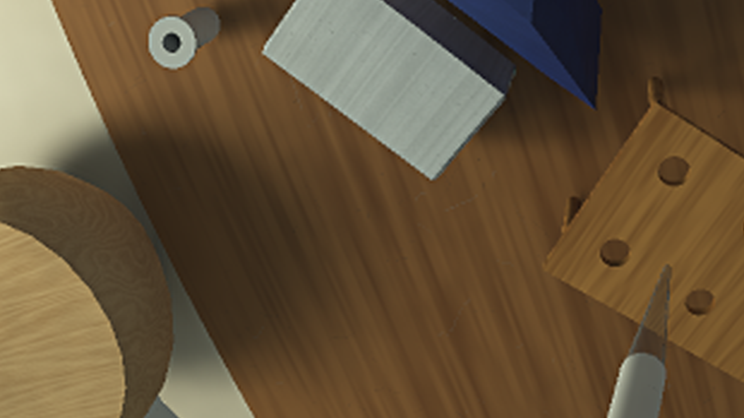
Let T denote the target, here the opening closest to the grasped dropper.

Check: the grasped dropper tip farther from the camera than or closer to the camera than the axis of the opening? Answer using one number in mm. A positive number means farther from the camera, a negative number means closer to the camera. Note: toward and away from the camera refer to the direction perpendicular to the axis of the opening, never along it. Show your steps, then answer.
Tip at [667, 266], opening at [674, 171]
Gap along the axis ≈ 50.9 mm
Pushed straight in, it lands at [658, 187]
Its miss has a component of 13.9 px farther from the camera
Scale that way ≈ 3.2 px/mm
Offset = 13.9 / 3.2 = 4.3 mm
So: 4.3
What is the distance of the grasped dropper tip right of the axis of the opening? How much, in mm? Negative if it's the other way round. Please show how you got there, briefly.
Tip at [667, 266], opening at [674, 171]
Gap along the axis ≈ 50.9 mm
Pushed straight in, it lands at [658, 187]
Its miss has a component of 17.3 px left
Scale that way ≈ 3.47 px/mm
Offset = 17.3 / 3.47 = 5.0 mm
So: -5.0
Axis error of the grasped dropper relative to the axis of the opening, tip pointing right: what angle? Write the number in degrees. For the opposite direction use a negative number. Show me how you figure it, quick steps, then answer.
Tip at [667, 266]
50 mm back along its center line: [642, 376]
If it were straight, that would be at [679, 384]
The difference has a component of 35.9 px left
At about 5.17 px/mm, that's 35.9 / 5.17 = 6.9 mm
Its tail end leans asin(6.9 / 50) = 8° that way, so its tip points right
So: 8
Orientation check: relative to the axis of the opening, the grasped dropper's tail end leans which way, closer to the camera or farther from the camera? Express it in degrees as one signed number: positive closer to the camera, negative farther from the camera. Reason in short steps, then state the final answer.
Tip at [667, 266]
50 mm back along its center line: [642, 376]
If it were straight, that would be at [679, 384]
The difference has a component of 11.0 px closer to the camera
At about 4.29 px/mm, that's 11.0 / 4.29 = 2.6 mm
Its tail end leans asin(2.6 / 50) = 3° that way, so its tip points farther from the camera
So: 3
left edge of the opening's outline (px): [658, 173]
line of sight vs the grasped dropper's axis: 26°
